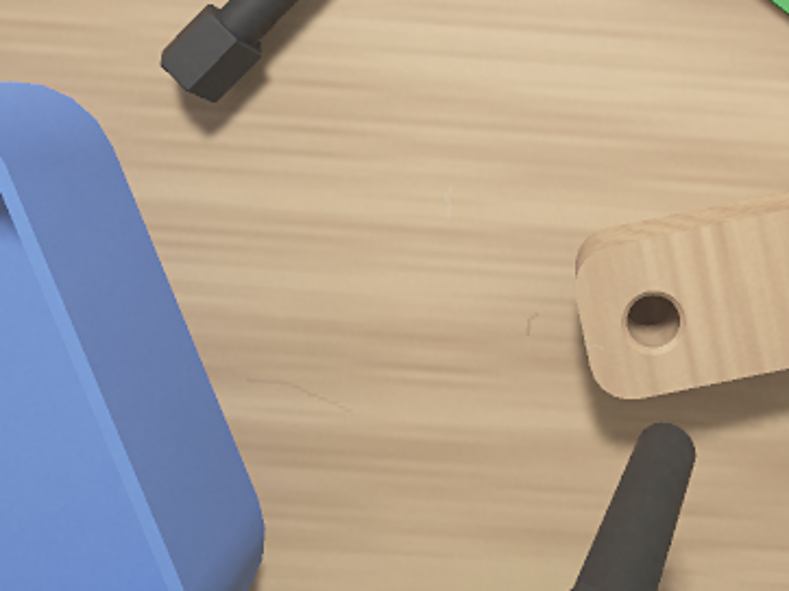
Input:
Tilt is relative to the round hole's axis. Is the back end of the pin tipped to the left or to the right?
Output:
left

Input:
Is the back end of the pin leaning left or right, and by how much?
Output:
Left, 17°

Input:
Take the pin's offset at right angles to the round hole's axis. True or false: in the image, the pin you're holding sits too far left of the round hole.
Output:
True

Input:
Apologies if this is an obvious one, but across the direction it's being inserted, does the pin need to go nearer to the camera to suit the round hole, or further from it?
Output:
nearer

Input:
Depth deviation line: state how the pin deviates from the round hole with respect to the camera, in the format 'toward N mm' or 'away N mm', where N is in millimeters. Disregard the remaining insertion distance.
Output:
away 11.5 mm
